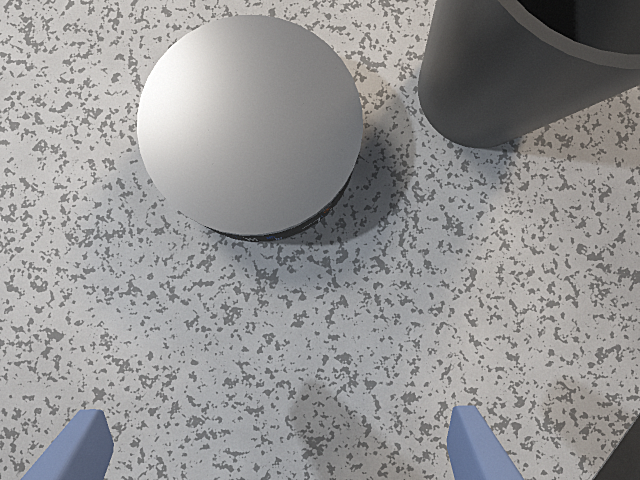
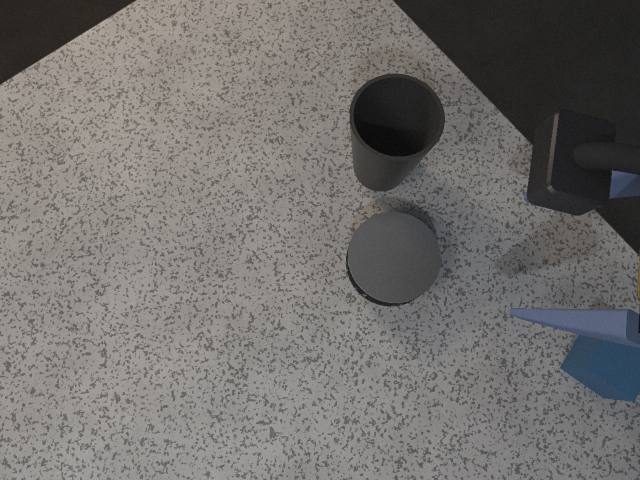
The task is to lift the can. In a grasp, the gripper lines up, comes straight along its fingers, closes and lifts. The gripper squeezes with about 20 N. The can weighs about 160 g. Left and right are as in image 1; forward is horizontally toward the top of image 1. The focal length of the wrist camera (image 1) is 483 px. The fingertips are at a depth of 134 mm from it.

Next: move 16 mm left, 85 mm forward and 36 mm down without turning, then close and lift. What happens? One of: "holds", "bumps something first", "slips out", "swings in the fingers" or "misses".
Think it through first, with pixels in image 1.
Open fingertips: [117, 157] and [374, 156]
Their height above the table: 38 mm
Way in: clear.
The fingers overlap it by 2 mm from their tips.
They meet a corner or a slope.
That's too steep for friction to hold.
Answer: slips out
